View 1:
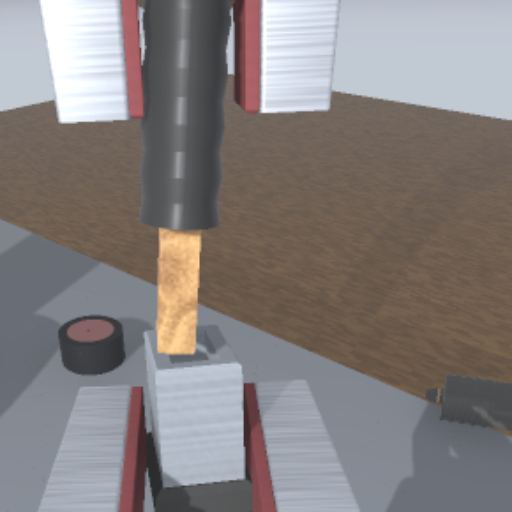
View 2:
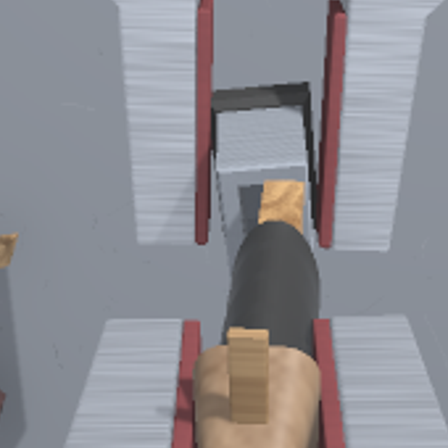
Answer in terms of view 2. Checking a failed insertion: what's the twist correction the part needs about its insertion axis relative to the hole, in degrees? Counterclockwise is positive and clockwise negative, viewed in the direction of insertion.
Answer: 5°

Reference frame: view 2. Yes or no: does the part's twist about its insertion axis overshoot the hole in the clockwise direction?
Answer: Yes

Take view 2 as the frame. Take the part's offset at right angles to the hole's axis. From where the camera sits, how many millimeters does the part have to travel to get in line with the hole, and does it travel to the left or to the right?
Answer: 2 mm, to the left

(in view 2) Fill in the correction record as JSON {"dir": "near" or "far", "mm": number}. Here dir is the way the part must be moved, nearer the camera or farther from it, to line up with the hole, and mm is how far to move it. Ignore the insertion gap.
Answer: {"dir": "far", "mm": 2}

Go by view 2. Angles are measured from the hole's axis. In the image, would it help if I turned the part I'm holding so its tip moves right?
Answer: No

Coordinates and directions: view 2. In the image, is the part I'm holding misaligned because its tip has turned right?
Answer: Yes

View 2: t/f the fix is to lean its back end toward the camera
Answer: true

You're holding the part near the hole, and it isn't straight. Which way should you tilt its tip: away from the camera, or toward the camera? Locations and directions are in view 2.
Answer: away

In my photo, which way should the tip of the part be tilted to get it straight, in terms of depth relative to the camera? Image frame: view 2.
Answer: Away from the camera
